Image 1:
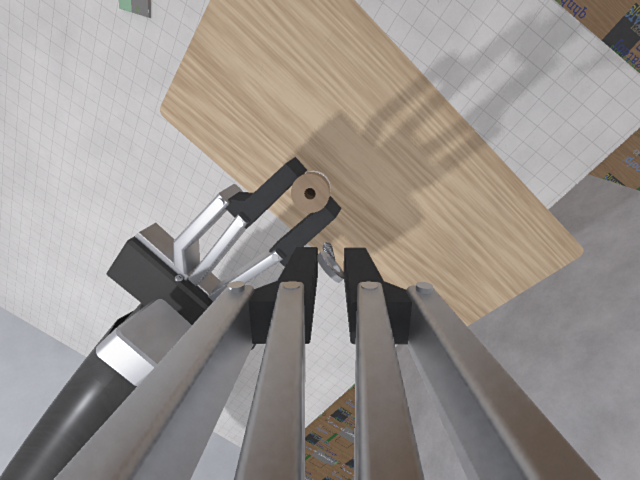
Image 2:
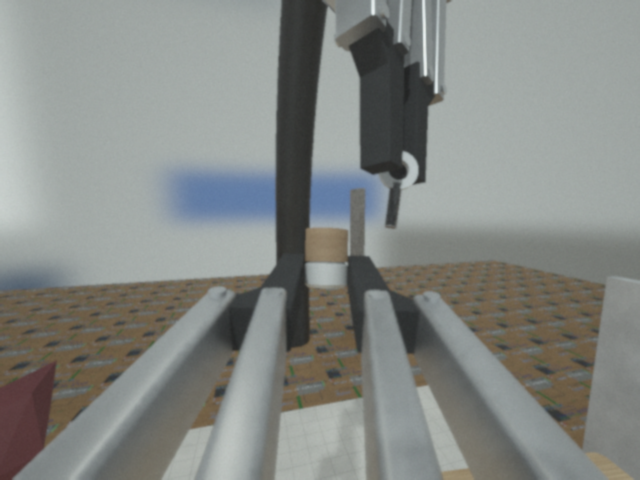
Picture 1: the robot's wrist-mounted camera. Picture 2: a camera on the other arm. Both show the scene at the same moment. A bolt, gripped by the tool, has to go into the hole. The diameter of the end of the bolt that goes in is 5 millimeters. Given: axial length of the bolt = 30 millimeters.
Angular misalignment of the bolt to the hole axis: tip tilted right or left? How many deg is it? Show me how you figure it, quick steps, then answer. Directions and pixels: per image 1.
Tip at (327, 246)
30 mm back along its center line: (332, 274)
If it were straight, that would be at (324, 269)
The difference has a component of 8.3 px right
At about 2.5 px/mm, that's 8.3 / 2.5 = 3.3 mm
Its rear end leans asin(3.3 / 30) = 6° that way, so its tip points left
So: Left, 6 degrees
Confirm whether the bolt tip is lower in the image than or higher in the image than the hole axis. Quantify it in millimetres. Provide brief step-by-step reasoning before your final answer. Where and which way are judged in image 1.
Tip at (327, 246), hole at (309, 193)
Gap along the axis ≈ 0.4 mm
Pushed straight in, it lands at (327, 246)
Its miss has a component of 52.5 px down in the image
Scale that way ≈ 2.04 px/mm
Offset = 52.5 / 2.04 = 25.7 mm
So: Lower, 25.7 mm
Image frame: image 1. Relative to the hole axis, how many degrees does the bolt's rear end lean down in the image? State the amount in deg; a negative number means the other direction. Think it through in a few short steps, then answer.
Tip at (327, 246)
30 mm back along its center line: (332, 274)
If it were straight, that would be at (324, 269)
The difference has a component of 4.6 px down in the image
At about 2.31 px/mm, that's 4.6 / 2.31 = 2.0 mm
Its rear end leans asin(2.0 / 30) = 4° that way, so its tip points up in the image
So: 4
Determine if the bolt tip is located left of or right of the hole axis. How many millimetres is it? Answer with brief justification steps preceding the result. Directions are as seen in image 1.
Tip at (327, 246), hole at (309, 193)
Gap along the axis ≈ 0.4 mm
Pushed straight in, it lands at (327, 246)
Its miss has a component of 16.4 px right
Scale that way ≈ 2.08 px/mm
Offset = 16.4 / 2.08 = 7.9 mm
So: Right, 7.9 mm
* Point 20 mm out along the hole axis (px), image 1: (305, 200)
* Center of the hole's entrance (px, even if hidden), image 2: (327, 230)
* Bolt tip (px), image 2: (390, 227)
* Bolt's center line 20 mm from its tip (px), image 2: (397, 177)
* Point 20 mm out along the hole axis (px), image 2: (328, 183)
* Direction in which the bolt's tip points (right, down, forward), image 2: [-0.15, 0.99, -0.08]
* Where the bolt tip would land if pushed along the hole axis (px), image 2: (390, 228)
